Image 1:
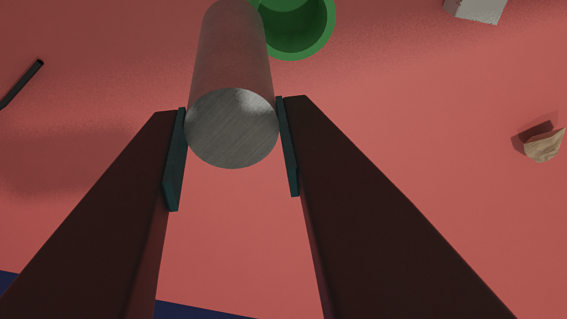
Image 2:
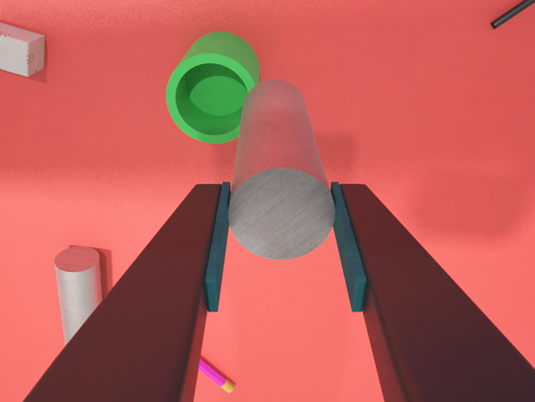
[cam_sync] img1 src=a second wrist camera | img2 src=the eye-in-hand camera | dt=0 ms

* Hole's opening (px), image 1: [292, 18]
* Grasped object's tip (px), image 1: [232, 28]
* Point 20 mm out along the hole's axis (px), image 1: [297, 32]
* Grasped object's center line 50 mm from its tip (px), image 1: [232, 77]
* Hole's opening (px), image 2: [212, 100]
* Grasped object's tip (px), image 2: [274, 111]
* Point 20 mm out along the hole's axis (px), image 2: [207, 116]
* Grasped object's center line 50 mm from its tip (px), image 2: [277, 158]
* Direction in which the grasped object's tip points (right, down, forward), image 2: [-0.01, -0.49, 0.87]
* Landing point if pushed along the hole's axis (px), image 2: [273, 103]
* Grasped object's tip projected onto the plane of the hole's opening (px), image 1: [232, 22]
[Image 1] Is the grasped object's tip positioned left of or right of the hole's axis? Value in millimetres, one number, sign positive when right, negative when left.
-27
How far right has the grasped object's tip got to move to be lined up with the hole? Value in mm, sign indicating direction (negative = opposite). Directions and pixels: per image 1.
27
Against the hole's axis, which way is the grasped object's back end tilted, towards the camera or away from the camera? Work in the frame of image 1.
Away
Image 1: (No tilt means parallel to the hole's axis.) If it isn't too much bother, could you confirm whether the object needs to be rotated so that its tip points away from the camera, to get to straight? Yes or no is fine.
Yes
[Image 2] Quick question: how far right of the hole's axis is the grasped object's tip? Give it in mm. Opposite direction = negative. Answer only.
27
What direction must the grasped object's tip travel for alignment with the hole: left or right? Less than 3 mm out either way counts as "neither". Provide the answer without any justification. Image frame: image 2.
Left
